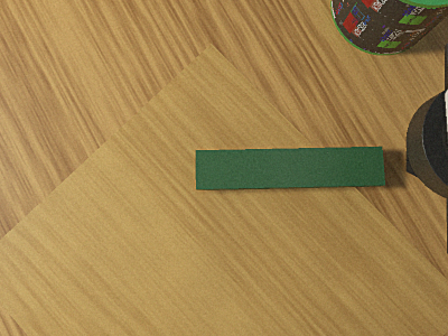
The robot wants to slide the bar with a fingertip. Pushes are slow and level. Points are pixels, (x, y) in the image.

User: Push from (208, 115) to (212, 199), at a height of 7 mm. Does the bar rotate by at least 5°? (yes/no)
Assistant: yes
